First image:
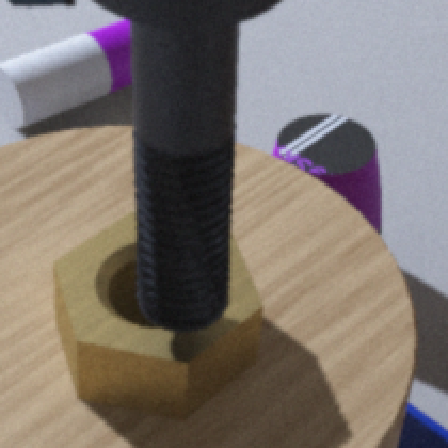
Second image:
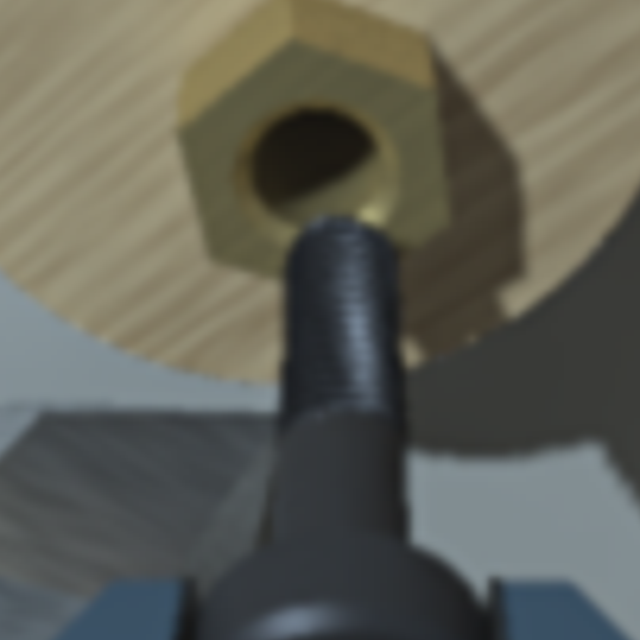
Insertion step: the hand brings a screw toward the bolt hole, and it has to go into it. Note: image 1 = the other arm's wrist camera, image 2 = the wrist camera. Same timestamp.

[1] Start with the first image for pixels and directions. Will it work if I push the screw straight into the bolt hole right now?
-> Not yet. Tilt the screw's back end 2.0 degrees to the right, pivoting on its leading end. Move the screw 3.4 mm to the left and 6.7 mm further from the camera. Then slide it straight in.
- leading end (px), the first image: (183, 300)
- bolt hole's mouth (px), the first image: (158, 283)
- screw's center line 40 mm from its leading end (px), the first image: (185, 51)
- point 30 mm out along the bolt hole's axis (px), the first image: (165, 109)
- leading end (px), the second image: (342, 263)
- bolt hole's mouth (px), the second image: (316, 179)
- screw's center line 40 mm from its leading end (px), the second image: (342, 537)
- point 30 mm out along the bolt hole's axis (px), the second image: (325, 363)
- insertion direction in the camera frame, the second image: [-0.04, -0.74, 0.67]
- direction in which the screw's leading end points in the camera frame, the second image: [0.00, -0.75, 0.66]
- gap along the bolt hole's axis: 3.9 mm
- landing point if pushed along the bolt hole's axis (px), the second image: (340, 241)
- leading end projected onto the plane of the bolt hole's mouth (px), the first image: (182, 321)
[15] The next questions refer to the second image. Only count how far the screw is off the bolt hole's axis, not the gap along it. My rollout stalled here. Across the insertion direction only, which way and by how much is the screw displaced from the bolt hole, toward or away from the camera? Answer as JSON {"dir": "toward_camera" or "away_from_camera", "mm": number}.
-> {"dir": "away_from_camera", "mm": 7.3}
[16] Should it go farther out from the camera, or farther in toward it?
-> Farther in toward the camera, 7.3 mm.
